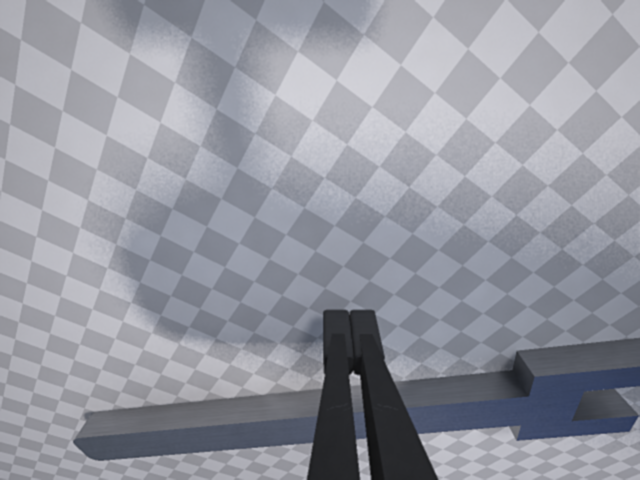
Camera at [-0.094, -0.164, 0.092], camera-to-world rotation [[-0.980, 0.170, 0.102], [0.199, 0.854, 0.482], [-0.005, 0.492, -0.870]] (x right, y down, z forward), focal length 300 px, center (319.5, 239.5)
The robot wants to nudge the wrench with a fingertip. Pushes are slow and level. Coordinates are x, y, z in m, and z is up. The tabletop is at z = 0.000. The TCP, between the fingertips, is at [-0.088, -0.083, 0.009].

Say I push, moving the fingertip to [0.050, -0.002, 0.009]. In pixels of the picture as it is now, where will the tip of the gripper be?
[123, 460]

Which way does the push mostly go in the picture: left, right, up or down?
left

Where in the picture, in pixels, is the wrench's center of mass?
[366, 411]

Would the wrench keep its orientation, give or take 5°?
No
